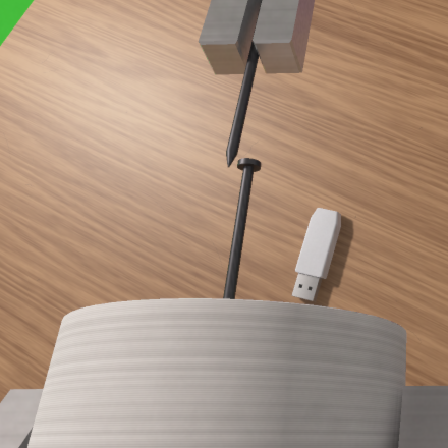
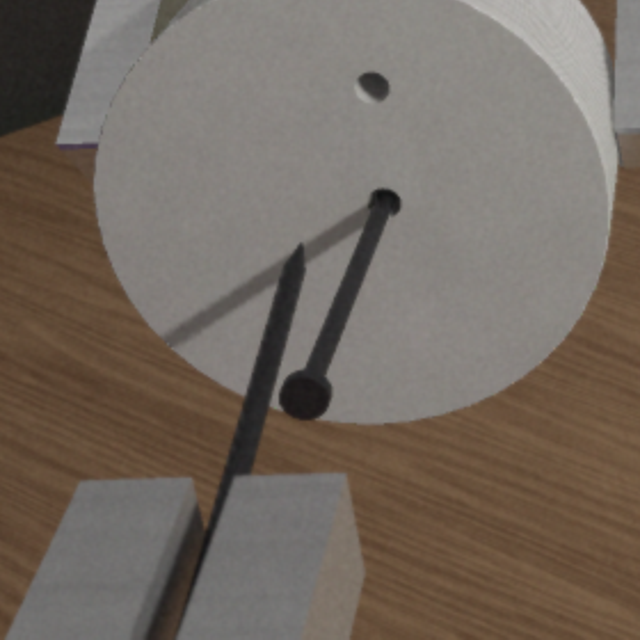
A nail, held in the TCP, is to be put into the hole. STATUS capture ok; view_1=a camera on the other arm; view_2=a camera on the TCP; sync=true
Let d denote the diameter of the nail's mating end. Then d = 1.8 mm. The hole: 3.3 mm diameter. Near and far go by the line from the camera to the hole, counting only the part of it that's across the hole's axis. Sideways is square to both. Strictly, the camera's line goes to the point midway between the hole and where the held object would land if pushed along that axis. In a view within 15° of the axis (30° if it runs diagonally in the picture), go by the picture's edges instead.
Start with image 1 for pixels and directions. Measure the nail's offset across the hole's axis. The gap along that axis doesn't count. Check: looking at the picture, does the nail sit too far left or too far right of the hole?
Too far right
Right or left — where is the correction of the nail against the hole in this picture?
Left
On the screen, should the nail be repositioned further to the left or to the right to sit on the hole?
It should be repositioned further to the left.
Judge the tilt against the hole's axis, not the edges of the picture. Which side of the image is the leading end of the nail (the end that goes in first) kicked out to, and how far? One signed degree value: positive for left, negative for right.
3°
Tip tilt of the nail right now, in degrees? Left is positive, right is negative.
+3°
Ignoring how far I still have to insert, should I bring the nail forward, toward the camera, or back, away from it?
I should bring it forward.
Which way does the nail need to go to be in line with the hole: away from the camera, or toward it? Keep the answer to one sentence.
It needs to go toward the camera.
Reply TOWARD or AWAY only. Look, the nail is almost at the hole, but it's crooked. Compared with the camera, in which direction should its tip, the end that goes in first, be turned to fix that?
AWAY
